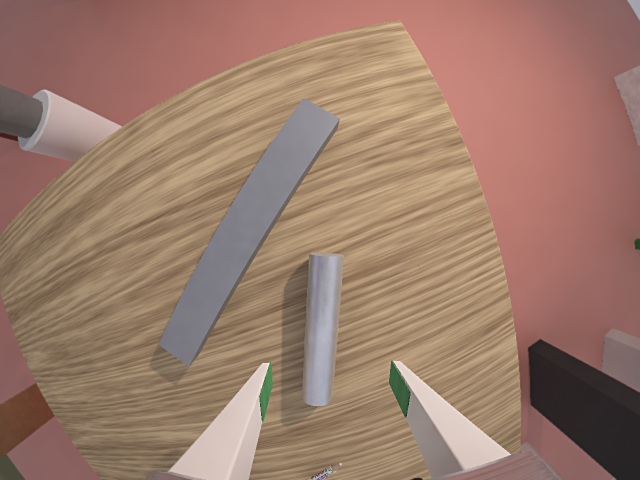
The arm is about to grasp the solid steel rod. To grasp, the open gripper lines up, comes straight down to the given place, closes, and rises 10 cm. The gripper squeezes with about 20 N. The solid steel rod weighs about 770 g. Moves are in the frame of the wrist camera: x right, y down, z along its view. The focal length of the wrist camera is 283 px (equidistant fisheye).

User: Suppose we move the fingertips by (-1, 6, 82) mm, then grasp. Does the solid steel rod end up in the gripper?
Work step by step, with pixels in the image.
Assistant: Open fingertips: (286, 337) and (366, 337)
Their height above the table: 25 mm
Way in: clear.
The fingers overlap it by 4 mm from their tips.
They meet a corner or a slope.
That's too steep for friction to hold.
Answer: No

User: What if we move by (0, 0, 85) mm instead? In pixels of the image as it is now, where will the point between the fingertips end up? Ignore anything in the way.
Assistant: (327, 330)

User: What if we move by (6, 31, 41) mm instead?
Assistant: (337, 385)

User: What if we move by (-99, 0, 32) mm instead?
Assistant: (194, 346)

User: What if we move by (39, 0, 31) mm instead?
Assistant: (386, 352)
